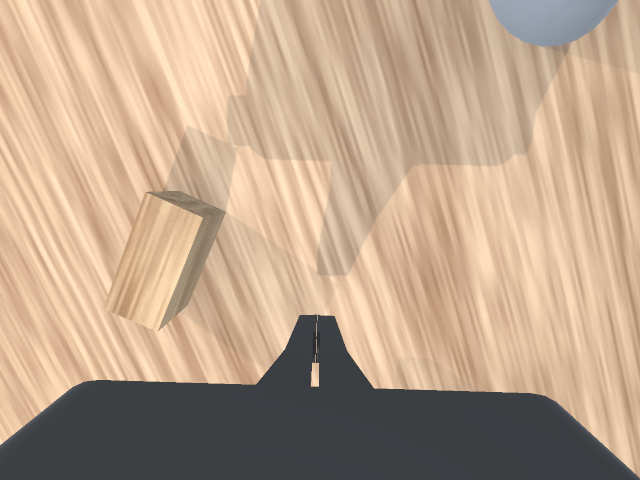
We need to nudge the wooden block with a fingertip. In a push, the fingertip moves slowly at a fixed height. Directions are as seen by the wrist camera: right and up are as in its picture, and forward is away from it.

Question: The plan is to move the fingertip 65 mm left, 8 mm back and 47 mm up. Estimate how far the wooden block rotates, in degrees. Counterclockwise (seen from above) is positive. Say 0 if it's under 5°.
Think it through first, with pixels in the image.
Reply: The push goes from (316, 328) to (170, 227).
In the image, it goes mostly left.
The center of mass is at (169, 256). Projected to the push's height, it's at (158, 261).
The push's line passes above the center of mass.
Pushing left, above the center of mass, turns it counterclockwise.
Answer: 39
